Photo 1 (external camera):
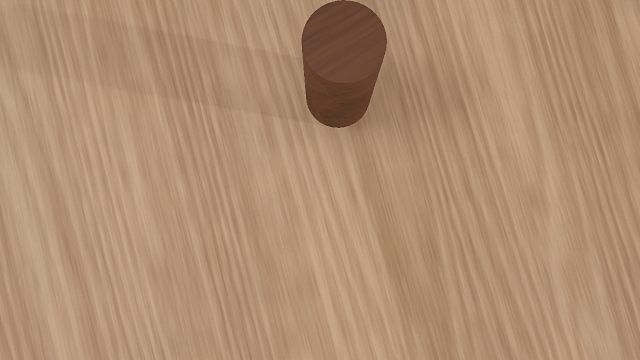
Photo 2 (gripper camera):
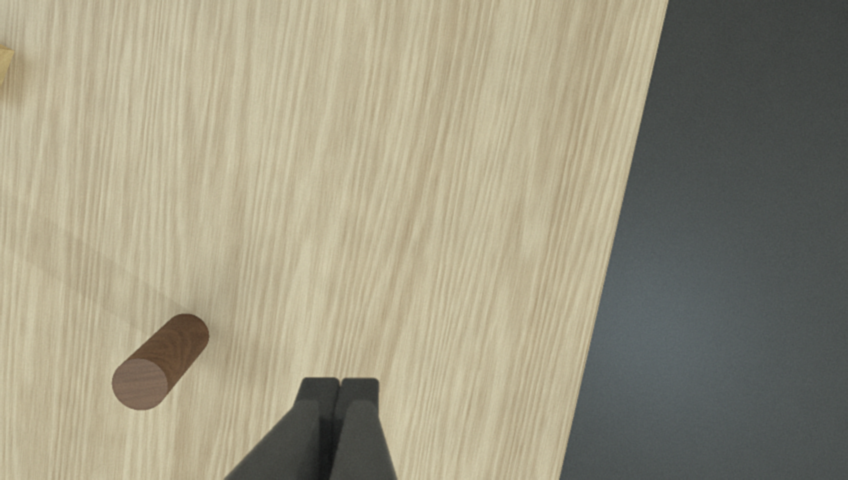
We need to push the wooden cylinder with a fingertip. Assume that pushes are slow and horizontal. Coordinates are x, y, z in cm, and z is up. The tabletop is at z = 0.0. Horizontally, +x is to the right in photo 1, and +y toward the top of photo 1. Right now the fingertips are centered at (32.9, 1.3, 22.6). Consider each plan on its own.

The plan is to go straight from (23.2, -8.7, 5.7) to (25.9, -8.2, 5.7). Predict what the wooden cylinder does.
It starts to tip over.

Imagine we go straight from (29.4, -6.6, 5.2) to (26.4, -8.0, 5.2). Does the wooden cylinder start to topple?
Yes

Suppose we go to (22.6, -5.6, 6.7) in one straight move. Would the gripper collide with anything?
No

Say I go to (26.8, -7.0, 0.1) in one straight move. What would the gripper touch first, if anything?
The wooden cylinder
